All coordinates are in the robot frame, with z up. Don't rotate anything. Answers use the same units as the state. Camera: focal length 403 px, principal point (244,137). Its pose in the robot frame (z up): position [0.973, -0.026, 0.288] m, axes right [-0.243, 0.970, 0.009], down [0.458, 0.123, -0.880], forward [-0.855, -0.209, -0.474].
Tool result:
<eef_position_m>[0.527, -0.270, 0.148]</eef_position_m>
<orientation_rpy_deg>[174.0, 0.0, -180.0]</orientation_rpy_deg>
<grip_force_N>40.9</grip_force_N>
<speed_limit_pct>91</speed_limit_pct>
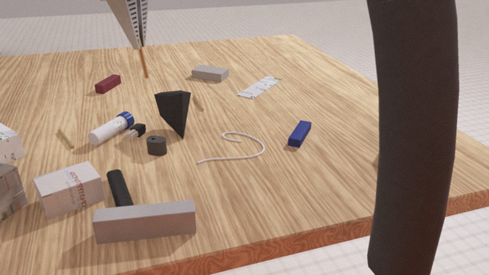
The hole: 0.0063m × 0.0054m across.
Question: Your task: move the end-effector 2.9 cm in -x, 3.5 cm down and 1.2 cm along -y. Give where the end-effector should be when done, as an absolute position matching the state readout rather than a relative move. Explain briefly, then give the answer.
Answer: Now at [0.527, -0.270, 0.148]
Move by [-0.029, -0.012, -0.035]
x: 0.527 - 0.029 = 0.498
y: -0.270 - 0.012 = -0.282
z: 0.148 - 0.035 = 0.113
So: [0.498, -0.282, 0.113]
